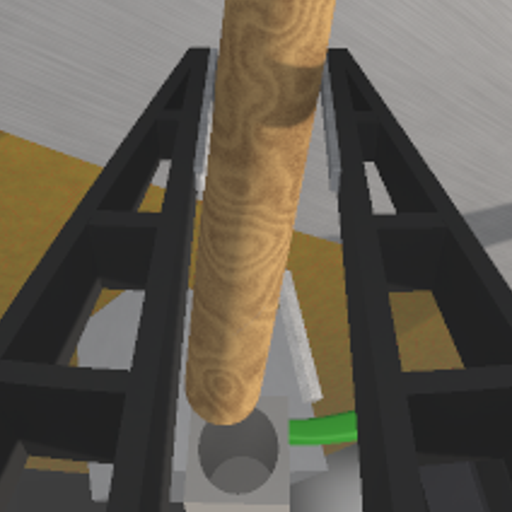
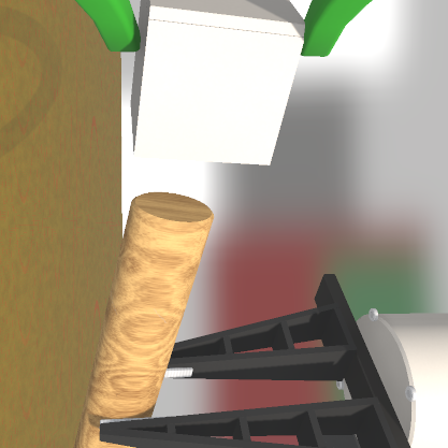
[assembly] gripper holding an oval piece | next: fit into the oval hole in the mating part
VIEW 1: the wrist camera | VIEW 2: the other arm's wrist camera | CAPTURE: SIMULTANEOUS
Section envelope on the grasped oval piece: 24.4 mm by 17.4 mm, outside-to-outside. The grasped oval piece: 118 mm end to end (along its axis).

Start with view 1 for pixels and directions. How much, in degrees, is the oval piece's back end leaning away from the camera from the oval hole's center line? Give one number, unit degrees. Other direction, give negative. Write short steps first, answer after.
If it were straight, the oval piece would be seen about 33° from end-on
It's seen about 39° from end-on
Its back end leans 39 - 33 = 6° away from the camera, so its tip points toward the camera
=> +6
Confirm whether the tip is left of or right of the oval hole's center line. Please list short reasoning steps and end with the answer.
Tip at (222, 386), oval hole at (238, 447)
Gap along the axis ≈ 26.8 mm
Pushed straight in, it lands at (227, 440)
Its miss has a component of 10.9 px left
Scale that way ≈ 3.9 px/mm
Offset = 10.9 / 3.9 = 2.8 mm
=> left
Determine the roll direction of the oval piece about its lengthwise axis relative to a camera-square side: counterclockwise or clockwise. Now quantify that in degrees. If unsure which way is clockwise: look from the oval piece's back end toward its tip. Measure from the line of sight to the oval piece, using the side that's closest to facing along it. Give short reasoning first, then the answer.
Across its tip, its midline runs from (189, 382) to (255, 389)
Square to the camera, that would run from (189, 380) to (255, 390)
So it's rolled about 3° counterclockwise
=> counterclockwise, 3°
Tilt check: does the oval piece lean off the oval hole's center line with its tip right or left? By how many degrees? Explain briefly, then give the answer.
Tip at (222, 386)
50 mm back along its center line: (247, 217)
If it were straight, that would be at (211, 235)
The difference has a component of 37.6 px right
At about 5.44 px/mm, that's 37.6 / 5.44 = 6.9 mm
Its back end leans asin(6.9 / 50) = 8° that way, so its tip points left
=> left, 8°
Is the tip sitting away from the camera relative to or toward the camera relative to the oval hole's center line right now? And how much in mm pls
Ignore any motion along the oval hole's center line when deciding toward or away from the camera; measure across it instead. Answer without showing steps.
away, 2.4 mm
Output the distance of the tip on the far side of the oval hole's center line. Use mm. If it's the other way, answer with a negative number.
+2.4
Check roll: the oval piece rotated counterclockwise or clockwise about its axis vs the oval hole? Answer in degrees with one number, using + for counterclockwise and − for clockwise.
-1
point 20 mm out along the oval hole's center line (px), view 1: (236, 408)
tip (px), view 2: (174, 206)
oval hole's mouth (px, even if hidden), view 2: (197, 132)
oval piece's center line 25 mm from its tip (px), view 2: (155, 275)
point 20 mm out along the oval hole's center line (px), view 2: (185, 194)
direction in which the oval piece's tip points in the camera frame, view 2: [0.27, -0.86, -0.43]
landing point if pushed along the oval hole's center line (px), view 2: (187, 125)
